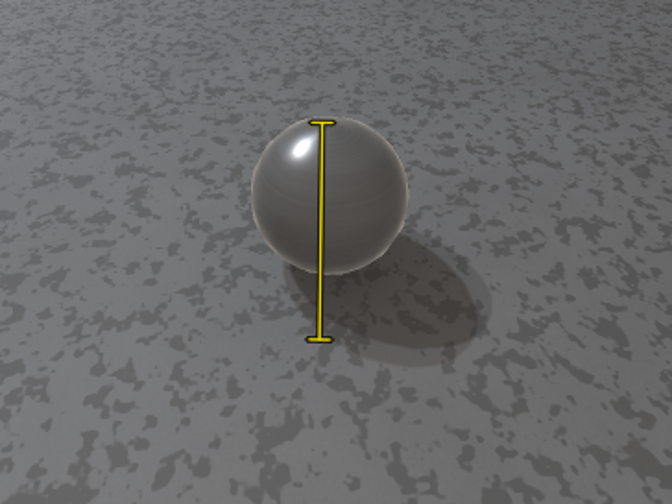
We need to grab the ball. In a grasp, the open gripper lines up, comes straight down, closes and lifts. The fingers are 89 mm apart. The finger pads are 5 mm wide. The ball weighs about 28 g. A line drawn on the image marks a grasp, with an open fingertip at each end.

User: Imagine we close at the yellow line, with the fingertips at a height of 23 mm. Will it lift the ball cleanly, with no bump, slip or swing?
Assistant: Yes.
